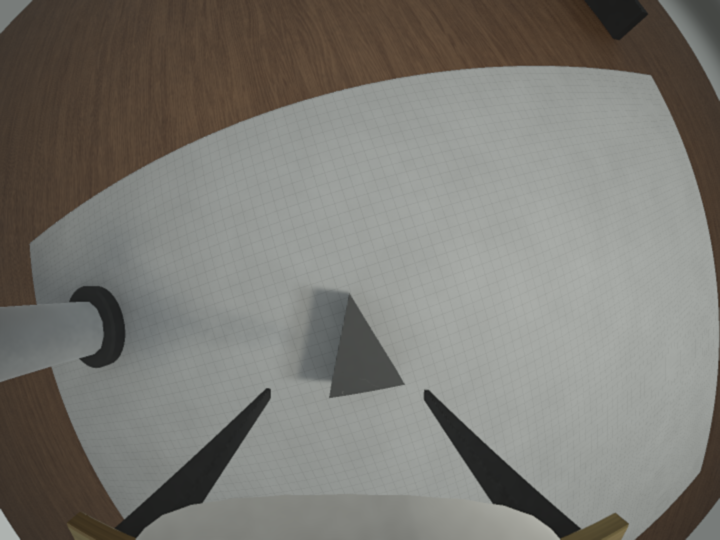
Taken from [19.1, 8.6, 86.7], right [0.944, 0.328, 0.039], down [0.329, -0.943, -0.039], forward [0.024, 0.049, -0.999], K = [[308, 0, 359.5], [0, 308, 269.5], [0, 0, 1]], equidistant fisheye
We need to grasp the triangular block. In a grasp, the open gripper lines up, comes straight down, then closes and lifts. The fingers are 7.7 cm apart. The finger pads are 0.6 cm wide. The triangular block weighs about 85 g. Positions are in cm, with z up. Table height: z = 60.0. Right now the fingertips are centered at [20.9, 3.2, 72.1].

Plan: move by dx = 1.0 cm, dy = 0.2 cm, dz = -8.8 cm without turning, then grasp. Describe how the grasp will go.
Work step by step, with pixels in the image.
Open fingertips: [310, 356] and [408, 356]
Their height above the table: 3.2 cm
Way in: clear.
The fingers overlap it by 0.9 cm from their tips.
Width at the pads: 4.1 cm
Once gripped, the pads press on it about 20° from head-on.
Weight: about 85 g
Center of mass: [360, 354], 0.1 cm horizontally from the middle of where it's gripped
The pads can hold that.
Answer: It's held firmly, and lifts cleanly.

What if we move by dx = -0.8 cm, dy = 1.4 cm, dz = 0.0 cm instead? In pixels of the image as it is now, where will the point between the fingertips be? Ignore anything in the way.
[341, 365]

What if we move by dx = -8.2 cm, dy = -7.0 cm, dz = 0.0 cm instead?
[178, 443]

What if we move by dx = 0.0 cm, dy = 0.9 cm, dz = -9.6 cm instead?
[350, 343]

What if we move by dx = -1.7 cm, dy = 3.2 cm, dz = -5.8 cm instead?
[338, 313]
